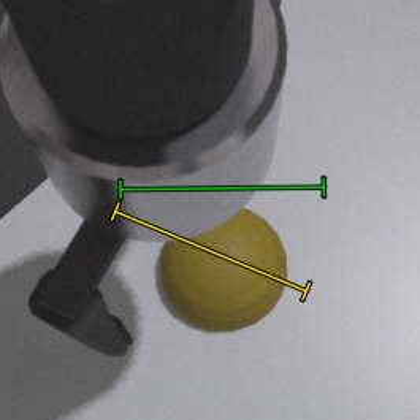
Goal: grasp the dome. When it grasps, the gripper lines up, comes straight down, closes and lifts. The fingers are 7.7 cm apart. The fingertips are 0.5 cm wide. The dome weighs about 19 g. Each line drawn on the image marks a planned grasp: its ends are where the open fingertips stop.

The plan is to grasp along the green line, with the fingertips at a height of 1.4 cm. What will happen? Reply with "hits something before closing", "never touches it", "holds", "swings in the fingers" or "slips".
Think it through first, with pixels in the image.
Open fingertips: (120, 189) and (323, 187)
Way in: clear.
Between the pads: nothing. They close 0.5 cm to the side of it.
Answer: never touches it
